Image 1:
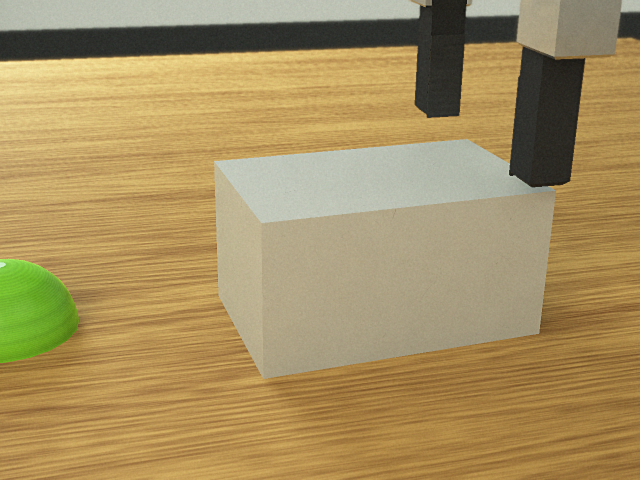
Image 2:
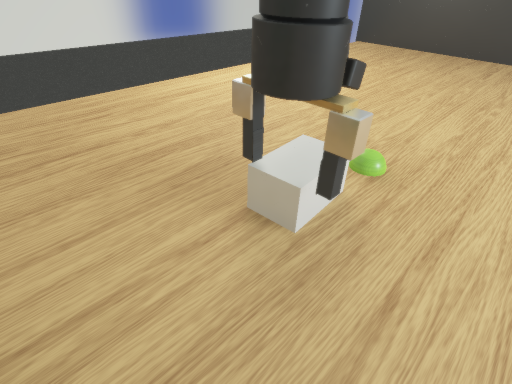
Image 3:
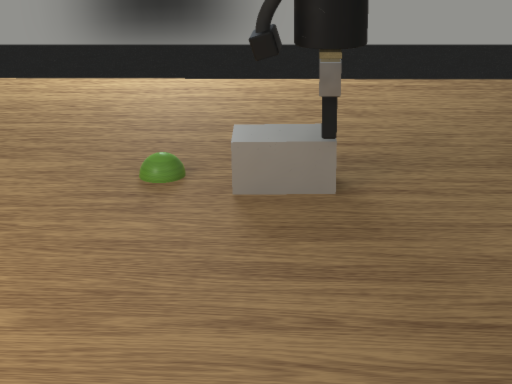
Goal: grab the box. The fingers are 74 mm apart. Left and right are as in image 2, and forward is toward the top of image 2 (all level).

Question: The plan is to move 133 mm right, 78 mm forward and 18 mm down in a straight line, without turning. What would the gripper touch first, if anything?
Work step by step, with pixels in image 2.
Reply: Path of the gripper's tip: [286, 174] to [394, 155]
Height above the table: 57 mm to 40 mm
After 39 mm, a finger hits the box at [284, 157].
Answer: The box
